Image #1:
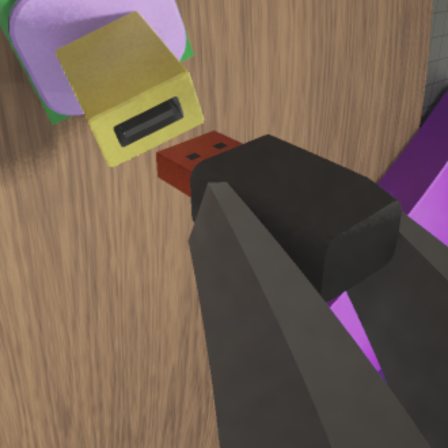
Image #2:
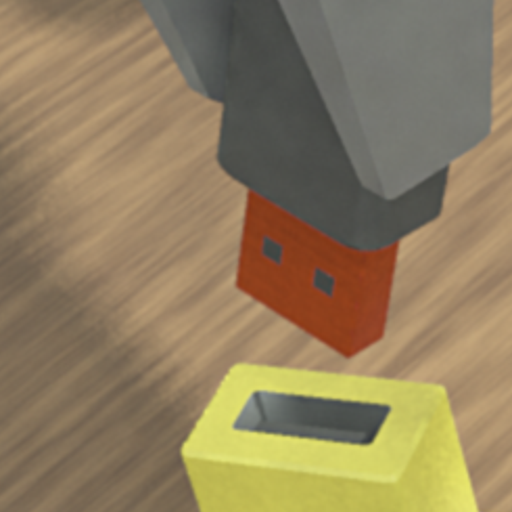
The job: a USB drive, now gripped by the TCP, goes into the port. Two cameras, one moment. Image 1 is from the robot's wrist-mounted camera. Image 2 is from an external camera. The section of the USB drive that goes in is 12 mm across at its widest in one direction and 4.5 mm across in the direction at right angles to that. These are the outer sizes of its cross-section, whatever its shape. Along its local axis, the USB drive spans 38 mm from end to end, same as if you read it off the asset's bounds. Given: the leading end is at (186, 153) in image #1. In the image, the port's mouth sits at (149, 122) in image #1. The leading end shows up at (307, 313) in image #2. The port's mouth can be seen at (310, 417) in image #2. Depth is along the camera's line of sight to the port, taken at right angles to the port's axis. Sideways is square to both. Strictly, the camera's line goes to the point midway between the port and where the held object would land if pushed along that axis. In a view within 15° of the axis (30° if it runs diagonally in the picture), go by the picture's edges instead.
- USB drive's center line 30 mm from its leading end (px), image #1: (319, 226)
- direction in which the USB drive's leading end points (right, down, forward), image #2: [-0.03, 0.86, 0.50]
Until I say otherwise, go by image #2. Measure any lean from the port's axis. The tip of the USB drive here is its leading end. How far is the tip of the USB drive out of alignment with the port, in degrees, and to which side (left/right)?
20 degrees, left
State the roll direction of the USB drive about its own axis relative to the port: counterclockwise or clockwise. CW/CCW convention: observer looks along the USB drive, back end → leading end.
clockwise
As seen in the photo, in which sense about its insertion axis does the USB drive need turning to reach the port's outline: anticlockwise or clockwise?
anticlockwise
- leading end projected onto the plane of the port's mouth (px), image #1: (162, 116)
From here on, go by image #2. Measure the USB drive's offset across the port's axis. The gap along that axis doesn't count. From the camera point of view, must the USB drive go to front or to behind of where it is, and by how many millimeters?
To behind, 1.6 mm
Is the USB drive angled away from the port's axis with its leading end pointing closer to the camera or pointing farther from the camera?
farther
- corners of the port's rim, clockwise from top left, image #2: (253, 389), (393, 405), (371, 446), (229, 429)
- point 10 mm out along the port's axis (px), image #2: (282, 321)
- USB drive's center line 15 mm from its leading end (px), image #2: (331, 156)
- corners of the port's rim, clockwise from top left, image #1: (112, 127), (177, 94), (184, 117), (121, 148)
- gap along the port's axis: 11.2 mm
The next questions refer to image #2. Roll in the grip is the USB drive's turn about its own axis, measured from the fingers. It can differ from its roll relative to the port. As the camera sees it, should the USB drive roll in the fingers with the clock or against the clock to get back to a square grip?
with the clock
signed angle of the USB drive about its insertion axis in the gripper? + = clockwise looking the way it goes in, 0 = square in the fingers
-13°
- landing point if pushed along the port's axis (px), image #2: (339, 422)
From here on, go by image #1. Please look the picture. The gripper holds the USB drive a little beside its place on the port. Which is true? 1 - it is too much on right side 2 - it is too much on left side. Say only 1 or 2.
1
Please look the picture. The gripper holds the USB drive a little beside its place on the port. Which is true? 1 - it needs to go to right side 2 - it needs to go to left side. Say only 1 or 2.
2
